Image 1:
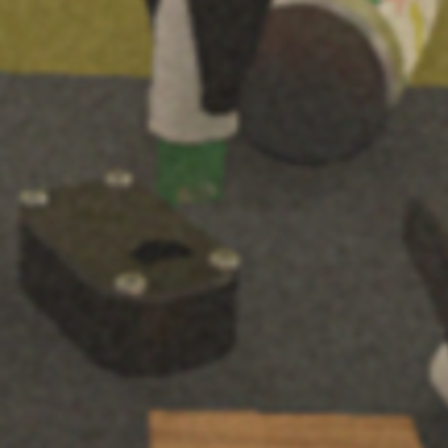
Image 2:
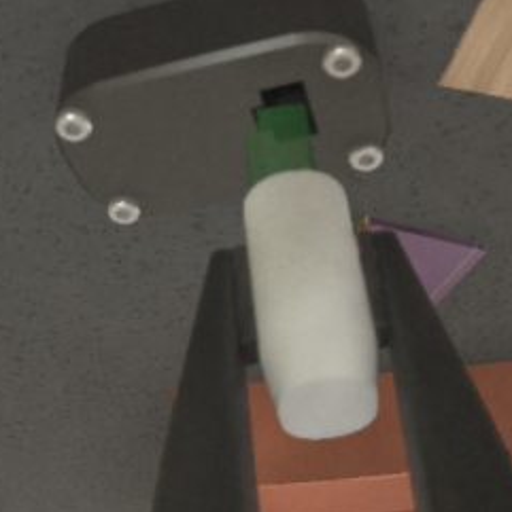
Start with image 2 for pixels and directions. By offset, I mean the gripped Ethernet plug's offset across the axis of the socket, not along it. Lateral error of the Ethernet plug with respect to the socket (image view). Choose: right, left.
Left

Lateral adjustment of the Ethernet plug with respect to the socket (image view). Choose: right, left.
Right

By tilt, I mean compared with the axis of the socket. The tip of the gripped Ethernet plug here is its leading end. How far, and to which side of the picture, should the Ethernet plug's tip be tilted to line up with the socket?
2° to the right

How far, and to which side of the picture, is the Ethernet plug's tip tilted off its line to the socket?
2° to the left

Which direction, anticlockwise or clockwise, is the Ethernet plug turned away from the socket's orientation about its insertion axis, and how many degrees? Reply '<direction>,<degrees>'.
clockwise,8

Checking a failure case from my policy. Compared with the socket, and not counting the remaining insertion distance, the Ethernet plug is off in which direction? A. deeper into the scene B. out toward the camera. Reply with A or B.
B
